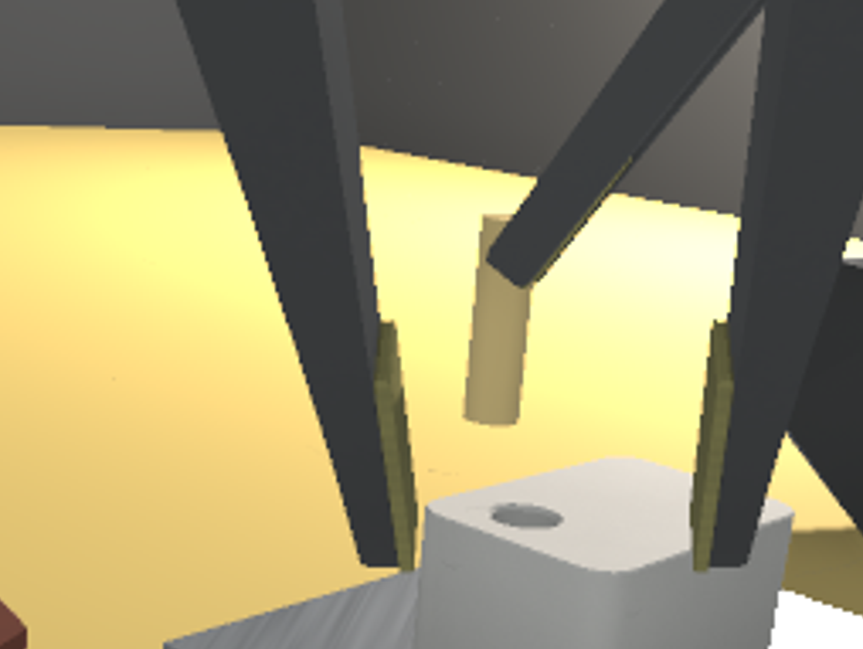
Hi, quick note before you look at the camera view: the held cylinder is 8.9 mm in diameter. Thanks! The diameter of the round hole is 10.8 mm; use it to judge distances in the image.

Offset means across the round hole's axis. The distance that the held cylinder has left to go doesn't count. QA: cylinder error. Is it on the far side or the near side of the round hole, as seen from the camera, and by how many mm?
Far side, 6.8 mm
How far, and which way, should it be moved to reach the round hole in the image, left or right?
7.0 mm right
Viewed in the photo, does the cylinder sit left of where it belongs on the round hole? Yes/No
Yes
